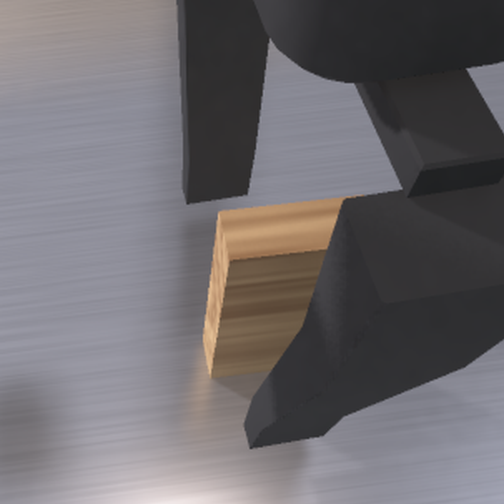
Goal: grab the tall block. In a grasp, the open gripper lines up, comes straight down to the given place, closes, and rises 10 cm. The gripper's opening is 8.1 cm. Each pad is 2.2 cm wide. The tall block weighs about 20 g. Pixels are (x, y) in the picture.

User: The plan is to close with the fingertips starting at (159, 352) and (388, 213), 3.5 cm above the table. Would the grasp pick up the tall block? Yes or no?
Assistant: Yes
